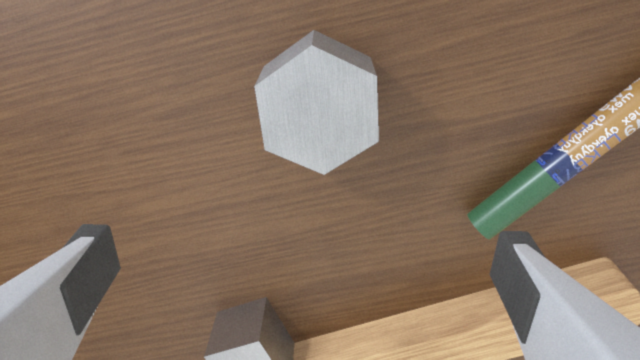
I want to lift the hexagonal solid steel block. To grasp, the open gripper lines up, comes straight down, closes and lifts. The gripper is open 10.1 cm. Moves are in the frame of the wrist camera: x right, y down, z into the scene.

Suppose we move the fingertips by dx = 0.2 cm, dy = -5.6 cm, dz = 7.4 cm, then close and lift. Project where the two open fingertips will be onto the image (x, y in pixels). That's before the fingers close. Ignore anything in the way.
(197, 93) and (432, 96)

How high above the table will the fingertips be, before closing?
0.5 cm

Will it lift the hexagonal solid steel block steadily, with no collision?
Yes
